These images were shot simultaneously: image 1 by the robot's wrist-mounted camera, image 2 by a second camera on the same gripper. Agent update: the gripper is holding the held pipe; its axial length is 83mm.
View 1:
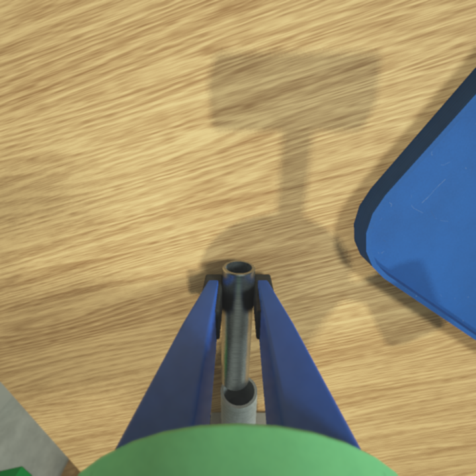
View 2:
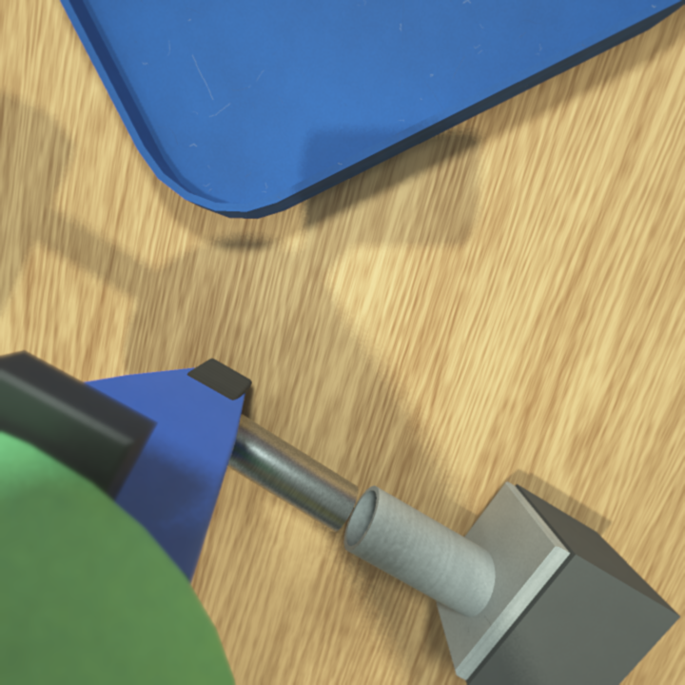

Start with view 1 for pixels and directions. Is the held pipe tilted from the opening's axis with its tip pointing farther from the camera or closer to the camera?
closer
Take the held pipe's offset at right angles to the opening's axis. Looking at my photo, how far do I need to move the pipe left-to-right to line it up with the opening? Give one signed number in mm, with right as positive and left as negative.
+2.8 mm
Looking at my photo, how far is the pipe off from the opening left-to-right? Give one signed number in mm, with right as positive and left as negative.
-2.8 mm
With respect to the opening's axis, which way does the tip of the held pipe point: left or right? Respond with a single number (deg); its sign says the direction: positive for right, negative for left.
-1
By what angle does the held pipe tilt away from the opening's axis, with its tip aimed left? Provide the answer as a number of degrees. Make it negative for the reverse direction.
1
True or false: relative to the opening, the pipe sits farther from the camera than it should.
True
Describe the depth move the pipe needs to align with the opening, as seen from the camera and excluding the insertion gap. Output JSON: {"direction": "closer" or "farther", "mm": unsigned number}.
{"direction": "closer", "mm": 4.7}
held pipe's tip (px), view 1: (234, 378)
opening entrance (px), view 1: (238, 390)
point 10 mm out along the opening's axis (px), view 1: (239, 379)
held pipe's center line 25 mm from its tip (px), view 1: (235, 349)
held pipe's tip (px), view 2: (345, 508)
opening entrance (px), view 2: (361, 517)
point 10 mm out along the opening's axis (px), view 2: (338, 503)
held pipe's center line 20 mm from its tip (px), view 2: (301, 480)
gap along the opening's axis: 5.3 mm
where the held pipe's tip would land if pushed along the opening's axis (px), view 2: (357, 514)
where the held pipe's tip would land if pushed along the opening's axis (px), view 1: (234, 383)
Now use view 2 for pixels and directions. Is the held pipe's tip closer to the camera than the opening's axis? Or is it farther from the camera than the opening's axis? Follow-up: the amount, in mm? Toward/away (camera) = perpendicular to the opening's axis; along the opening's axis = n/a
5.4 mm farther
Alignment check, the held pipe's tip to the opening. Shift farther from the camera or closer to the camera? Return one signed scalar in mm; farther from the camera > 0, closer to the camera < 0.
-5.4
